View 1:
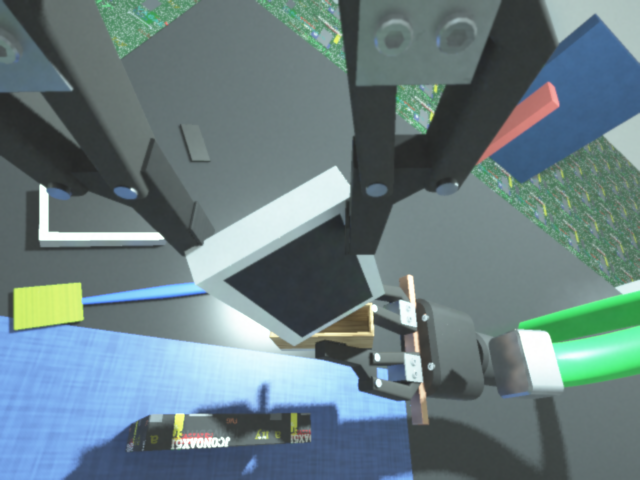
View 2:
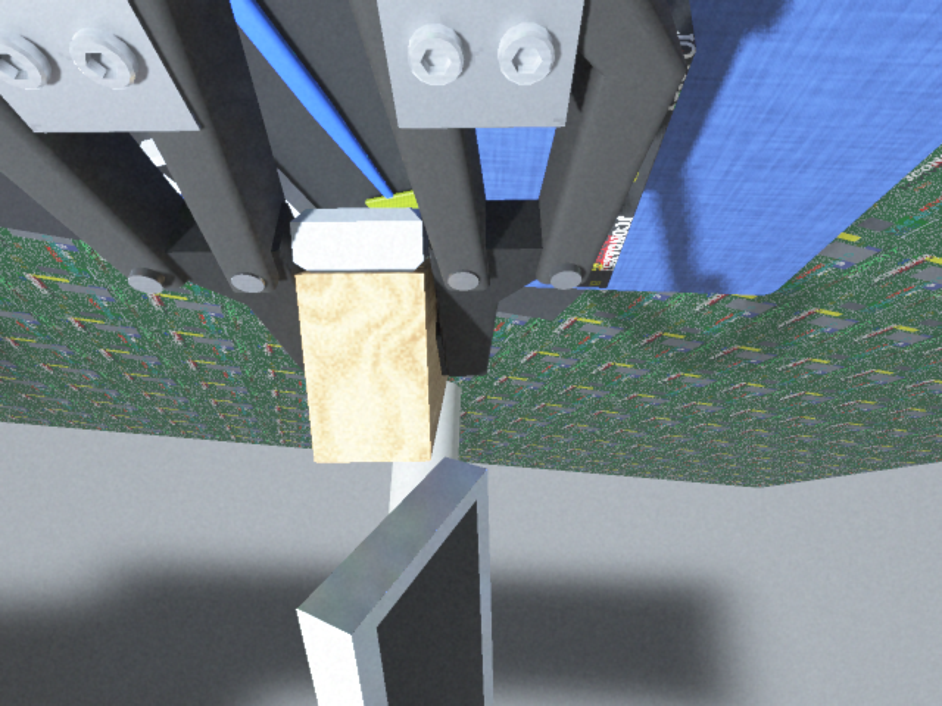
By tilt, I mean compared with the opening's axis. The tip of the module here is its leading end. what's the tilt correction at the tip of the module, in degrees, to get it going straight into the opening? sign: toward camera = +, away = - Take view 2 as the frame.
-9°

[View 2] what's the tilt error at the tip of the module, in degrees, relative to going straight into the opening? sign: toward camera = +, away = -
+9°

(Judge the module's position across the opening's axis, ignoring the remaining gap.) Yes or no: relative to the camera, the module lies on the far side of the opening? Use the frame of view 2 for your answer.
No

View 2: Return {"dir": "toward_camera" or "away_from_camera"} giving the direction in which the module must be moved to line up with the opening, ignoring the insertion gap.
{"dir": "away_from_camera"}

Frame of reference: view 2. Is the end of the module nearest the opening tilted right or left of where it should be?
left

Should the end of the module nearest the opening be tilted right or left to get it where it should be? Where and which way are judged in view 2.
right
